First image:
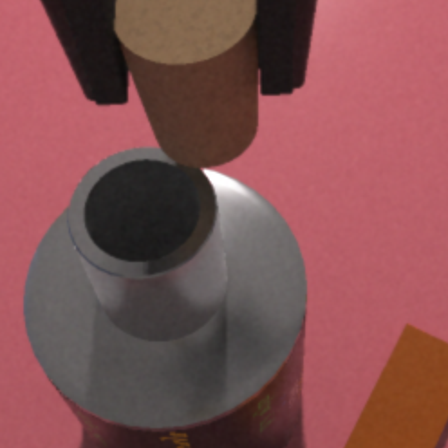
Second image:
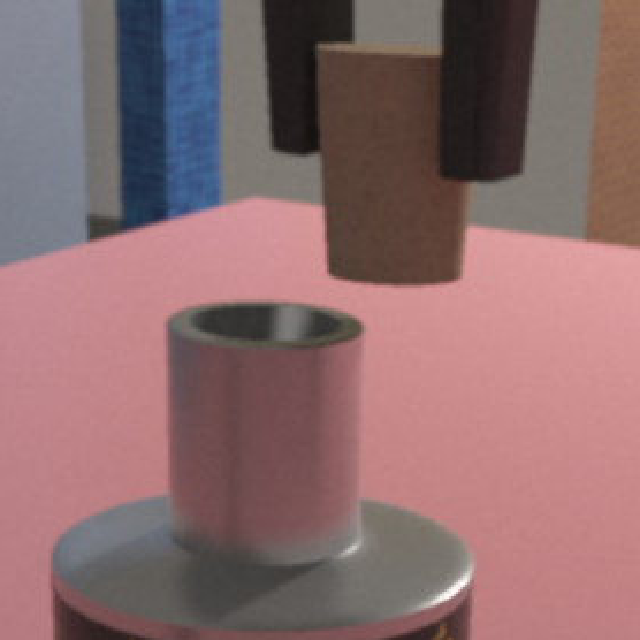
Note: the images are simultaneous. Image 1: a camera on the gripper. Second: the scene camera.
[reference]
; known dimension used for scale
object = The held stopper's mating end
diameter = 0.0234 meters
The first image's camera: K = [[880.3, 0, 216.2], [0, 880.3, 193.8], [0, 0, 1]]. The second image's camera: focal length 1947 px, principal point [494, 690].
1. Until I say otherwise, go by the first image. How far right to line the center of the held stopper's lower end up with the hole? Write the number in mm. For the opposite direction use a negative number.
-16.3
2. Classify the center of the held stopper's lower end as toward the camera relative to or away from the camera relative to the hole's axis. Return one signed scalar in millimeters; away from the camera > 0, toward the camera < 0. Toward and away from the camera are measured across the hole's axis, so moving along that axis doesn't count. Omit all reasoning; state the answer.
+12.1
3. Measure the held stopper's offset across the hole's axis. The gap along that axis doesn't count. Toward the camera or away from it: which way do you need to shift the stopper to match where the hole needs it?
Toward
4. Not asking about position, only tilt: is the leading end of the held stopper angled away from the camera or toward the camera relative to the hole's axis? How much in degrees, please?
2 degrees toward
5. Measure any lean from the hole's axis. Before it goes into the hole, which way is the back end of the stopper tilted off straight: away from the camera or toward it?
The back end is tilted 2° away from the camera.
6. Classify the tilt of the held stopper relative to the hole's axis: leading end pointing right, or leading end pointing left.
right
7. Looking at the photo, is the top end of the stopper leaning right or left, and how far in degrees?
Left, 2°
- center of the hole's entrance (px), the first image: [141, 209]
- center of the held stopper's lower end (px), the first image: [206, 124]
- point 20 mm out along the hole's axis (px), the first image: [126, 156]
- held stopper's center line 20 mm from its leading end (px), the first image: [194, 60]
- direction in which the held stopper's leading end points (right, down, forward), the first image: [0.10, 0.53, 0.84]
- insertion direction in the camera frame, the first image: [0.07, 0.50, 0.86]
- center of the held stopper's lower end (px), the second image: [394, 274]
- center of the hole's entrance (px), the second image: [265, 322]
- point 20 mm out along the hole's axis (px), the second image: [266, 191]
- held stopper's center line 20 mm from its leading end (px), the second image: [397, 143]
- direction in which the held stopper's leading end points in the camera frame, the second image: [-0.04, 0.93, 0.36]
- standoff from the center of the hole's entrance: 7.4 mm
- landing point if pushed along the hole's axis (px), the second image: [393, 321]
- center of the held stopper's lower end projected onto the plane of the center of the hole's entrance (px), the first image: [208, 144]
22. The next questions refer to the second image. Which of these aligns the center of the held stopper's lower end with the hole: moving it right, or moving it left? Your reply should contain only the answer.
left
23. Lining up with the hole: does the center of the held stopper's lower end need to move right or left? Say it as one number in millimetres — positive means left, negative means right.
+19.9
